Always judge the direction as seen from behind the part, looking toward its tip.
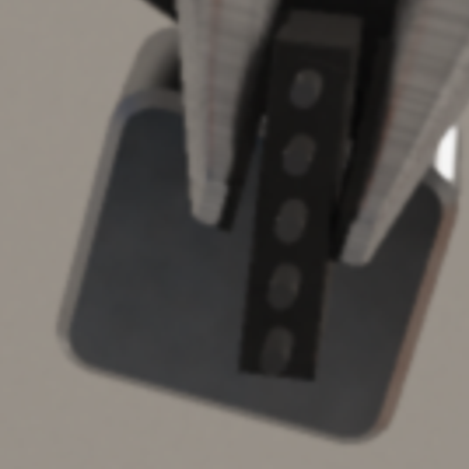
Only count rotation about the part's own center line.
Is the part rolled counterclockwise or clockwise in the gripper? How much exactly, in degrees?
Clockwise, 9°
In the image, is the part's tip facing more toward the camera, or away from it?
Toward
